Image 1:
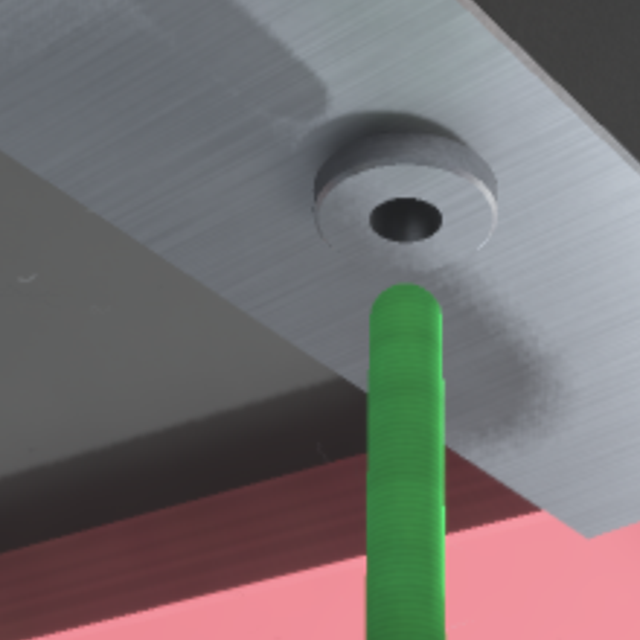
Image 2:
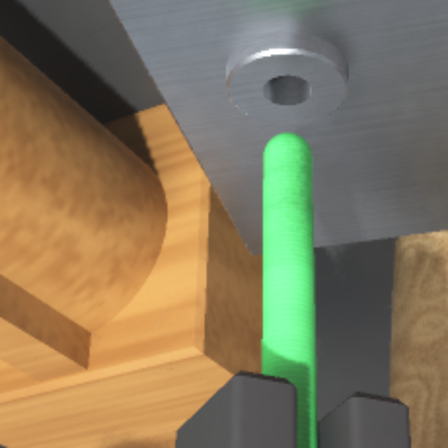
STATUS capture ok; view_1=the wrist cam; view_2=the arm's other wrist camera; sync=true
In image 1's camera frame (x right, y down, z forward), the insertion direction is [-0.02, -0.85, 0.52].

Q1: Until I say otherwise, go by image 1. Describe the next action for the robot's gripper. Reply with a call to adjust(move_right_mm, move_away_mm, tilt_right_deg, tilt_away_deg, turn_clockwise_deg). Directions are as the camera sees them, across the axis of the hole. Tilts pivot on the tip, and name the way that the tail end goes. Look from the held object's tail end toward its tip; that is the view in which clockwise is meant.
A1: adjust(0.0, 0.0, 0, 0, 0)
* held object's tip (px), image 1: (405, 290)
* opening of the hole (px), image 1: (405, 220)
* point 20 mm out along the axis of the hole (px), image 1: (406, 435)
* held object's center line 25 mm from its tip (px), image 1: (405, 580)
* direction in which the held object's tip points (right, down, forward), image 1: [-0.02, -0.85, 0.52]
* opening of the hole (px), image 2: (287, 90)
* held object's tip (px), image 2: (287, 137)
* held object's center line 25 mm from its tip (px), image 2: (289, 331)
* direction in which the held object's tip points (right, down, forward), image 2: [-0.02, -0.85, 0.52]
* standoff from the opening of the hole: 7 mm
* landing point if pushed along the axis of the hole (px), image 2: (287, 90)
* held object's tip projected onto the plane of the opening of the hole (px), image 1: (405, 220)
